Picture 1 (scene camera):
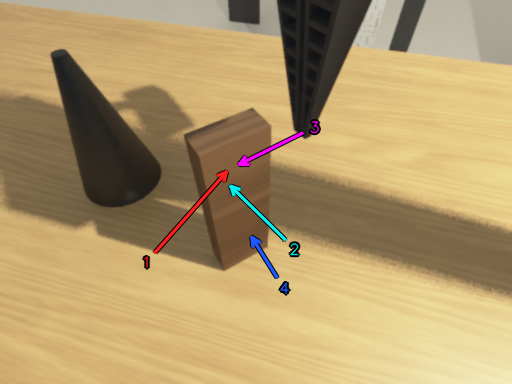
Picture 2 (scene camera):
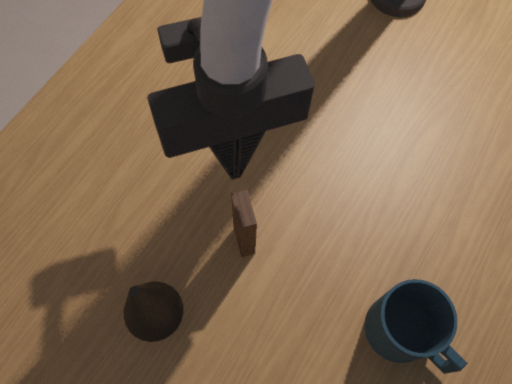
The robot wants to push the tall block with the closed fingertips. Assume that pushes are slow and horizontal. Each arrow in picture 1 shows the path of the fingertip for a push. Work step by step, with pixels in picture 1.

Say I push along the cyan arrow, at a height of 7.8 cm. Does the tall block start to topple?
Center of mass: (235, 204)
Path: (284, 239) to (230, 186)
The push is 7.8 cm up, and the edge of the base is 0.9 cm past the center of mass.
Tipping takes table friction over about 0.1, and most tables have more.
Answer: Yes
